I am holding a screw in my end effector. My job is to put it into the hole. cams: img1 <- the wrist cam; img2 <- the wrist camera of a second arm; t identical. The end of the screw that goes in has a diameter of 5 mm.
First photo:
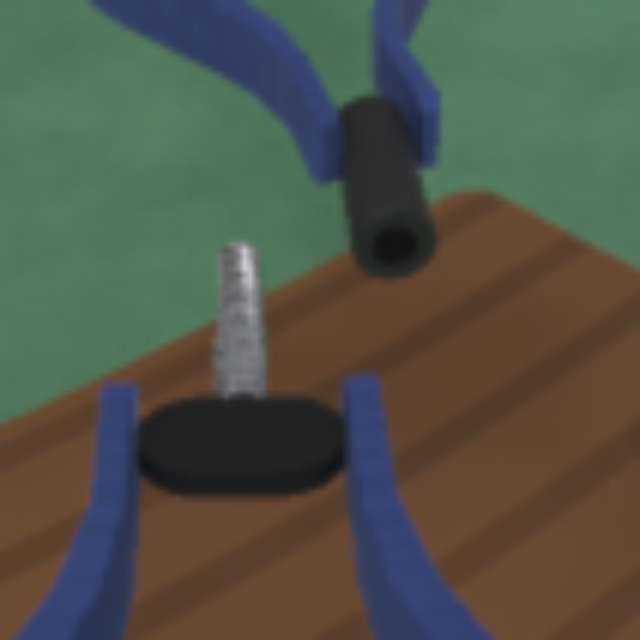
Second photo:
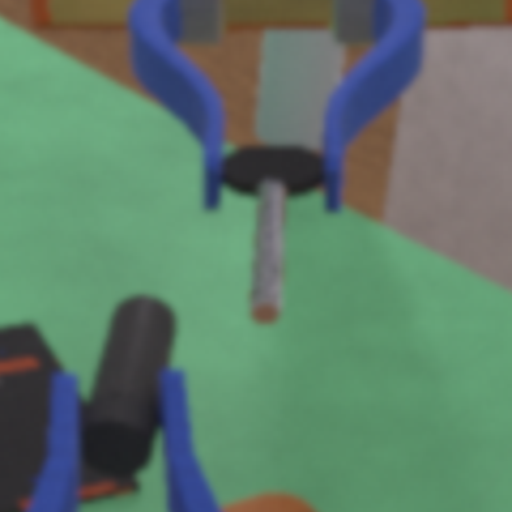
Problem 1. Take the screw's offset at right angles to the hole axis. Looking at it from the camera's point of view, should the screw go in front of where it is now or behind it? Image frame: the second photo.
behind
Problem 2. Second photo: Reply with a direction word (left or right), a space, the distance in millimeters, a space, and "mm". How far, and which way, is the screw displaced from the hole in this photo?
right 17.7 mm
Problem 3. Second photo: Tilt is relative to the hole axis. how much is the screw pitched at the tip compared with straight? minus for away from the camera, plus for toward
-6.8°
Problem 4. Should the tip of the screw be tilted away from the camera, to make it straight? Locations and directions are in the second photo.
No
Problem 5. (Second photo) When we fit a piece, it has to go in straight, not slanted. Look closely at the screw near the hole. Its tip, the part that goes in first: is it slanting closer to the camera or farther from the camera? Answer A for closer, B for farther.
B
